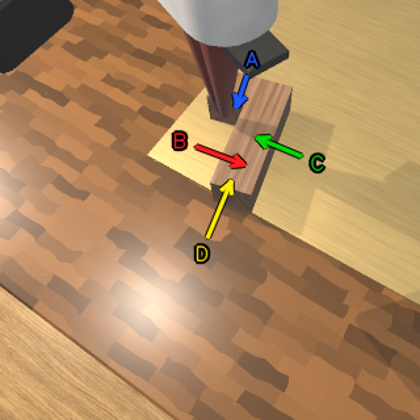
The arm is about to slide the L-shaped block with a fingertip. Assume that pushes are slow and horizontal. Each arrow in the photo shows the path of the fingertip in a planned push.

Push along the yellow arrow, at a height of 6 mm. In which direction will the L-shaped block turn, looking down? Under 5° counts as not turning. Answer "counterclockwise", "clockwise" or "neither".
neither
